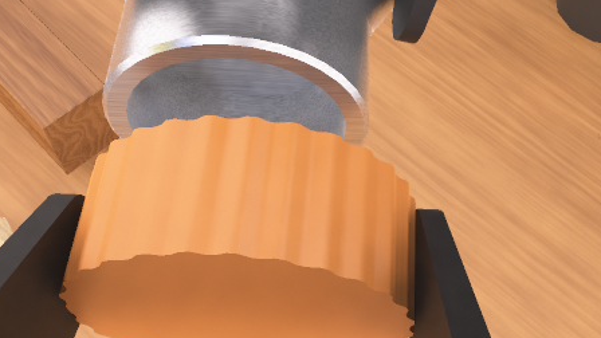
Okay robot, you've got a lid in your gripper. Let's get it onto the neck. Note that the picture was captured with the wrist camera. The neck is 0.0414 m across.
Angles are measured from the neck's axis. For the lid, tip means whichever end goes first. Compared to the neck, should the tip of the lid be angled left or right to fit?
Left.
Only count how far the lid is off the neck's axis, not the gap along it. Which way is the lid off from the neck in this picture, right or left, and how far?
Right, 4 mm
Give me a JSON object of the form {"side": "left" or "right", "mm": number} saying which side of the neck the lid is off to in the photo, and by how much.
{"side": "right", "mm": 4}
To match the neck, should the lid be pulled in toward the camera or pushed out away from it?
Pushed out
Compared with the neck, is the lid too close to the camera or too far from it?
Too close
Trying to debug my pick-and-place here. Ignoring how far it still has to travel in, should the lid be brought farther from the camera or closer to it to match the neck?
Farther
